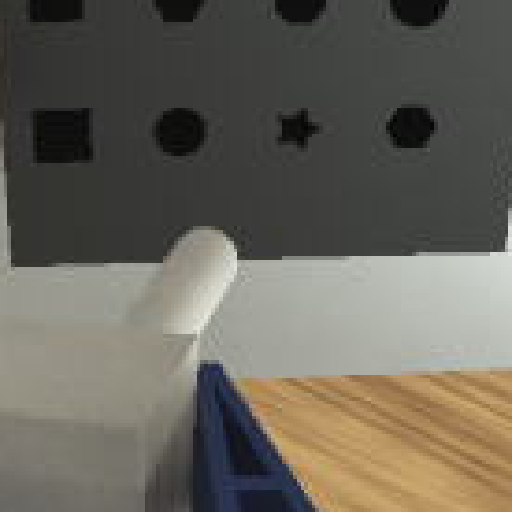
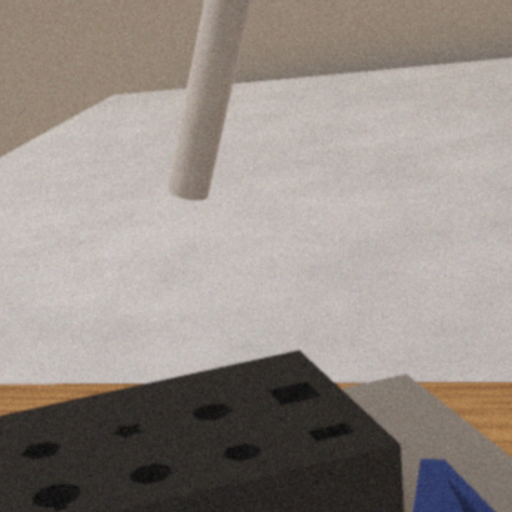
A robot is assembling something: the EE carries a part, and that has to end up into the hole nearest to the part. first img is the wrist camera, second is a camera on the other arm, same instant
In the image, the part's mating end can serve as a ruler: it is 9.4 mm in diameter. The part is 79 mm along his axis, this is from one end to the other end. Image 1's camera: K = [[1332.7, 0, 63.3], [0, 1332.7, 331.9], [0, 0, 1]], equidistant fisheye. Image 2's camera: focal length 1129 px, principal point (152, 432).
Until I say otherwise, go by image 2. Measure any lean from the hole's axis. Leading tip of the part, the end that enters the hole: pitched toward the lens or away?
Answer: Away
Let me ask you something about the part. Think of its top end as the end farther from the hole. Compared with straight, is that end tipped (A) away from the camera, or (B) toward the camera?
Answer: B
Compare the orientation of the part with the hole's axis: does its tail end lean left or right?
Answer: right
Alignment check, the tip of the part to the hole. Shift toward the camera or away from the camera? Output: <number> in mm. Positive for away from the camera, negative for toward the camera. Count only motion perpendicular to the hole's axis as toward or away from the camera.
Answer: 3.8
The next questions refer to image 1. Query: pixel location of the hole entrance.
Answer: (180, 132)
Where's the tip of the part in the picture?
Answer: (206, 259)
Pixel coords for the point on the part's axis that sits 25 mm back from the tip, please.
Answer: (167, 317)
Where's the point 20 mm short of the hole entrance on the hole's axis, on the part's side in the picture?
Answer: (188, 178)
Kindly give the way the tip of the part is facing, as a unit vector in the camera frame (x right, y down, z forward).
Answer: [0.30, -0.35, 0.89]
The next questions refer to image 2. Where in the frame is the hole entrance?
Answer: (212, 411)
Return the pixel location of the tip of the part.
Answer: (187, 192)
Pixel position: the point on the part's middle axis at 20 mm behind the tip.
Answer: (206, 105)
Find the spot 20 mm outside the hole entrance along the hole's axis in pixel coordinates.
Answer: (202, 337)
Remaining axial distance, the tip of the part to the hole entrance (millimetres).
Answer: 56.3 mm
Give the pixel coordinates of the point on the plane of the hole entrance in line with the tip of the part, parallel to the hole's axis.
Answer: (216, 417)
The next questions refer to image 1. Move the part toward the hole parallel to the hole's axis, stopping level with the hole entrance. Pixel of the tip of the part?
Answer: (180, 112)
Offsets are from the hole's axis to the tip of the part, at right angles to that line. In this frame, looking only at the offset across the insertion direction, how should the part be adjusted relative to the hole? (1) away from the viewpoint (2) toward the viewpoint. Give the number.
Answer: 1
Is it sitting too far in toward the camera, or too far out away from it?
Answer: Too far in toward the camera
